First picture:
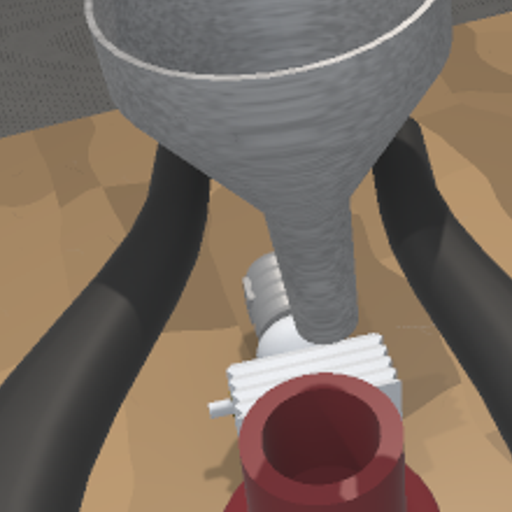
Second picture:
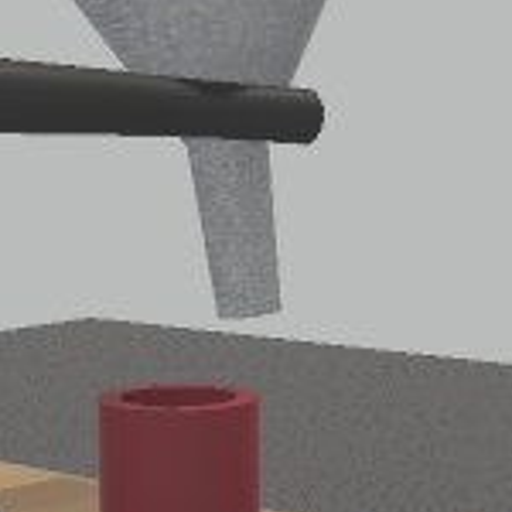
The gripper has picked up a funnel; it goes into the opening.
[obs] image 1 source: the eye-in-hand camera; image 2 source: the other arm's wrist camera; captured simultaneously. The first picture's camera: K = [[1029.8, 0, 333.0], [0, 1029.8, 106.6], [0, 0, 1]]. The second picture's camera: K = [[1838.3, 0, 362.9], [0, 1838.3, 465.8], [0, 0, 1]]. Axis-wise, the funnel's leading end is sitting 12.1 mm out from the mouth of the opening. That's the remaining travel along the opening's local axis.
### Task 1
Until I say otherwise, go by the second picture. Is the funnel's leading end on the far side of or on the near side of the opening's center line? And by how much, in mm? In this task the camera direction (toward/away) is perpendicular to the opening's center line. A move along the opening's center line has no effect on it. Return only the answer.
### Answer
far side, 4 mm

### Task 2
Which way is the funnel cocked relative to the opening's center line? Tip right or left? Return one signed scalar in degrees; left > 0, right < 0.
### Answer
-7

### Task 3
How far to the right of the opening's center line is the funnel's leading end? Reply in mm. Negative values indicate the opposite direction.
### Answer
11
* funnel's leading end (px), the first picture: (326, 319)
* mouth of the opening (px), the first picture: (321, 434)
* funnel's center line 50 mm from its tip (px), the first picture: (280, 52)
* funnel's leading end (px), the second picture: (249, 313)
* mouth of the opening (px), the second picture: (178, 396)
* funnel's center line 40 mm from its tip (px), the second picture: (215, 49)
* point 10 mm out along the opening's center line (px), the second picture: (176, 331)
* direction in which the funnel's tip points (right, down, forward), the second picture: [0.12, 0.97, 0.21]
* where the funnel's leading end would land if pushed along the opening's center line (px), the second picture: (250, 391)
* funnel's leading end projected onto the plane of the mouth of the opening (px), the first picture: (331, 375)

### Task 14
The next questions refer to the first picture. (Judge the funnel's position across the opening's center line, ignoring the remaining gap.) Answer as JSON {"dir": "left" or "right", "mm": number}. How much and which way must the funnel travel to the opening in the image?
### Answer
{"dir": "left", "mm": 2}

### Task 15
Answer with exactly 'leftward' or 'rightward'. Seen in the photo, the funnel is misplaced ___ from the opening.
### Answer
rightward
